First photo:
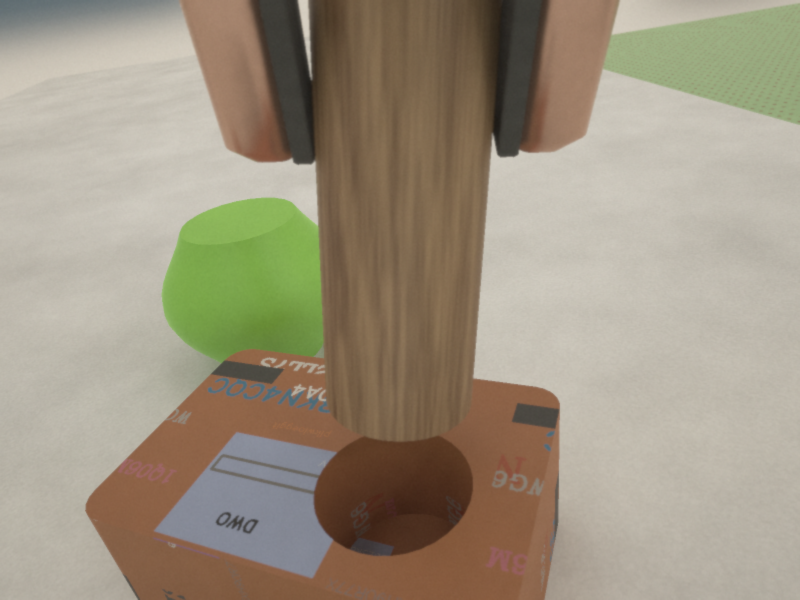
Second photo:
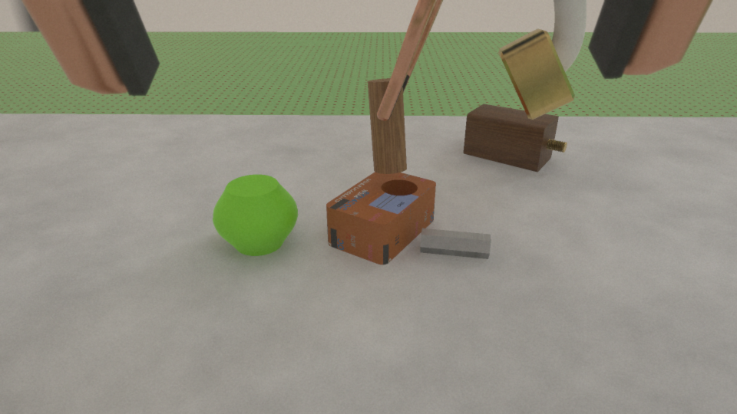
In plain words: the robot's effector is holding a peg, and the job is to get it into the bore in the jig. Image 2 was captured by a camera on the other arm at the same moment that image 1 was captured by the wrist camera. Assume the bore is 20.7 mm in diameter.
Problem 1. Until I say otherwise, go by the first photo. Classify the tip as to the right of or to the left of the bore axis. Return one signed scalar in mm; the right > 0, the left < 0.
2.8

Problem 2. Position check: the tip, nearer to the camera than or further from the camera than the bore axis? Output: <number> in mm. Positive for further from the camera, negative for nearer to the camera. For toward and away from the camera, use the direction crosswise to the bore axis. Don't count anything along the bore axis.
5.4

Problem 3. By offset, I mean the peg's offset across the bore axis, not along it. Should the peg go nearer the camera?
Yes

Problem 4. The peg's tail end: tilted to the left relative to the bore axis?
no

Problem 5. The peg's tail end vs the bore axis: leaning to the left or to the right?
right

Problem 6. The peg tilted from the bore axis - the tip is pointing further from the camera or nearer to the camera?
nearer

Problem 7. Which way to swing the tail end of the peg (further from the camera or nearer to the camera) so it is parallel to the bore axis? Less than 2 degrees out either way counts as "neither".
nearer
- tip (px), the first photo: (398, 395)
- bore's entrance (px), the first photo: (392, 484)
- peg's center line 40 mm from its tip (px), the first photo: (404, 58)
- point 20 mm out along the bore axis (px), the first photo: (368, 360)
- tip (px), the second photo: (390, 169)
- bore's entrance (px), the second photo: (399, 187)
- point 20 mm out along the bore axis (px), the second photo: (400, 154)
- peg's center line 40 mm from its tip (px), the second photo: (385, 97)
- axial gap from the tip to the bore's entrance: 9.8 mm
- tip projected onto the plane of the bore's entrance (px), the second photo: (390, 185)
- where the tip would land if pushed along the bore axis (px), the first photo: (408, 450)

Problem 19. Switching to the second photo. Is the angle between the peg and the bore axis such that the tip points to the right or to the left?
right
